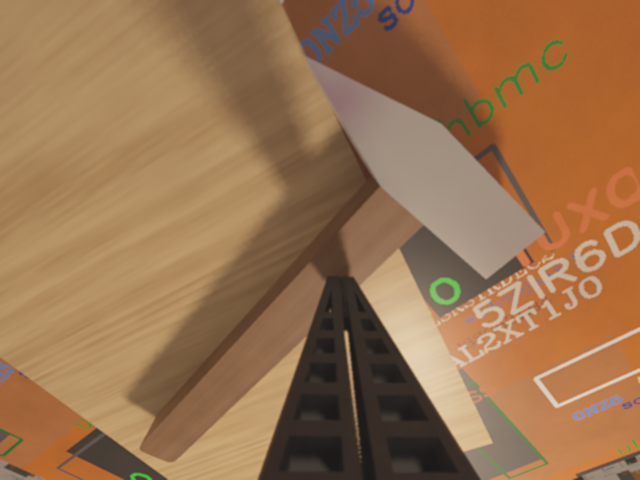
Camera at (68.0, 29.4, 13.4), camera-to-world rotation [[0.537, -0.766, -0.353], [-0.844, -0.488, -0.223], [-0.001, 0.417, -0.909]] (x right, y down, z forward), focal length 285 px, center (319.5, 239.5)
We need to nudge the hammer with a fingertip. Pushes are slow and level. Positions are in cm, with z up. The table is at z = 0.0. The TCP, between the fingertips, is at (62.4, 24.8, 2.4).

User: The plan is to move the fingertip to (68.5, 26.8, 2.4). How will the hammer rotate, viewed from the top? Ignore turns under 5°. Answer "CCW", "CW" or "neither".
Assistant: CW

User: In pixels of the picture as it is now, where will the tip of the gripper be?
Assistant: (388, 139)

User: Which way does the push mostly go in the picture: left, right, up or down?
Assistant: up

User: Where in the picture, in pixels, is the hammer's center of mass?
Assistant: (402, 206)

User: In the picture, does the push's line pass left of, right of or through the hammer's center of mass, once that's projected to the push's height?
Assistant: Left of it

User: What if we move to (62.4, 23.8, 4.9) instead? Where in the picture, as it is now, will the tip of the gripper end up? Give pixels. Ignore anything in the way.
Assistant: (365, 331)

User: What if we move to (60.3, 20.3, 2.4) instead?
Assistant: (388, 351)
